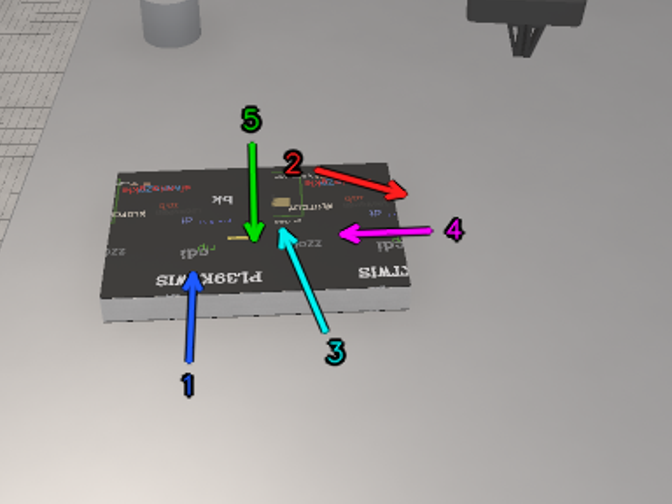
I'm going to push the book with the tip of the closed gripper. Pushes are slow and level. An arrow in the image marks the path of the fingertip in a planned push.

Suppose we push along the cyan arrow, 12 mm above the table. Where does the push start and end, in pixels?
From [325, 330] to [282, 231]

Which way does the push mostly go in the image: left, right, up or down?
up

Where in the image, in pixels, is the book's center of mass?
[254, 237]

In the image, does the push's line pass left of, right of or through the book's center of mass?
Right of it

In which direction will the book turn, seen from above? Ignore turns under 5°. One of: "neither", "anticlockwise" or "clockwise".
anticlockwise
